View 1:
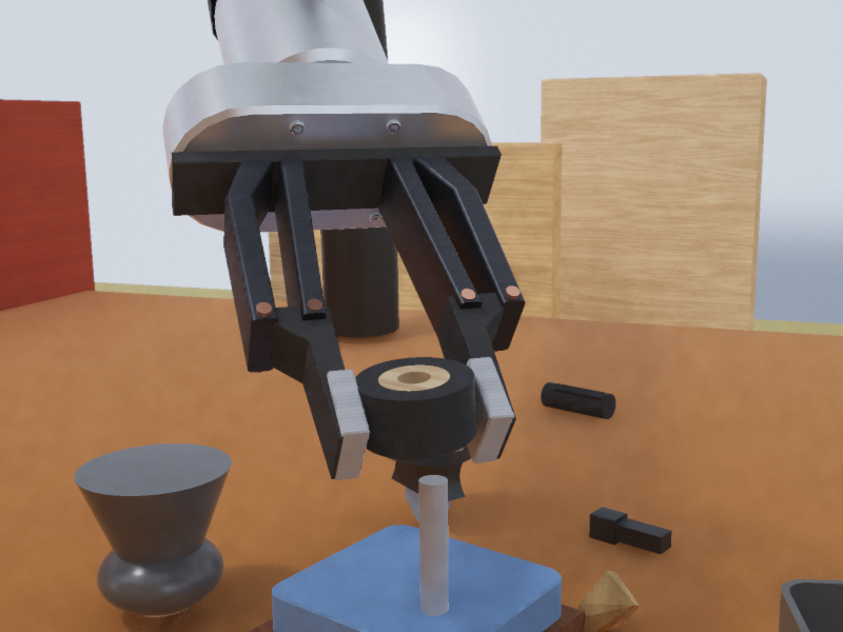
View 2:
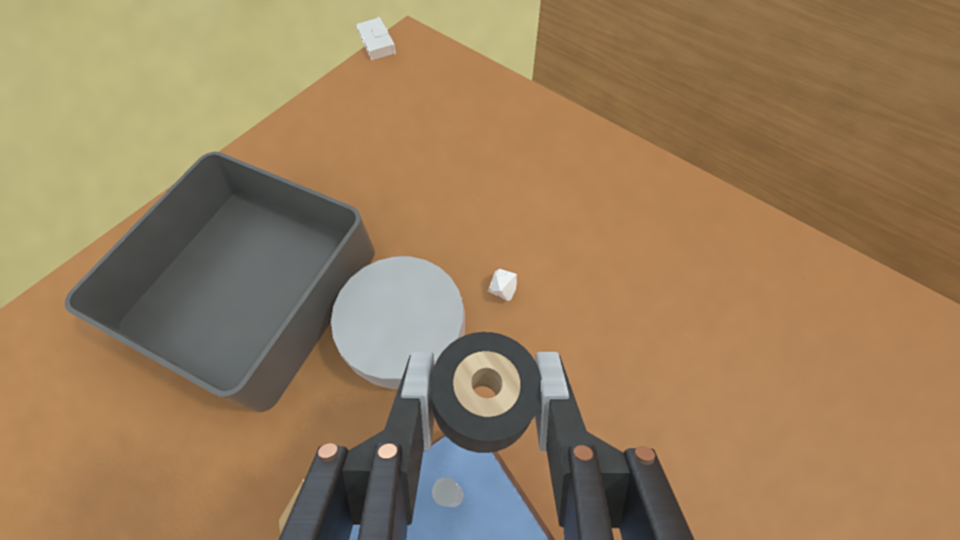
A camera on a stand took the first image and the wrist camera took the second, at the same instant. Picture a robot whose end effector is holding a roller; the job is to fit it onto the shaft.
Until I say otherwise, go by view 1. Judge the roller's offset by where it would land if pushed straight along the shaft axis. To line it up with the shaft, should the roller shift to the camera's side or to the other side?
the other side

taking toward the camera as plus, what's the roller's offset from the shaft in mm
+30 mm

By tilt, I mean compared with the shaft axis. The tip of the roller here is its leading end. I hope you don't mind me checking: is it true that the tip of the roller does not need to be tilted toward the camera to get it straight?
No

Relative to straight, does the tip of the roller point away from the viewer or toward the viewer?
away

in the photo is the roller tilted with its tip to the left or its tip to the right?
right
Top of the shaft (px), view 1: (433, 480)
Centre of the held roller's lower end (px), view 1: (417, 434)
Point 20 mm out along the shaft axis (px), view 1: (432, 421)
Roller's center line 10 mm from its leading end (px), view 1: (415, 402)
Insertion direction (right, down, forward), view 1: [0.01, 0.98, 0.19]
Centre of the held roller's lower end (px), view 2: (482, 400)
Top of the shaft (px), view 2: (445, 491)
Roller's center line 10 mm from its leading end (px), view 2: (484, 390)
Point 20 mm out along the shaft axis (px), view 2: (440, 489)
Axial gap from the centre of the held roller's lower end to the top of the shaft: 25 mm
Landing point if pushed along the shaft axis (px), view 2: (482, 414)
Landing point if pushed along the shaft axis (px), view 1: (418, 516)
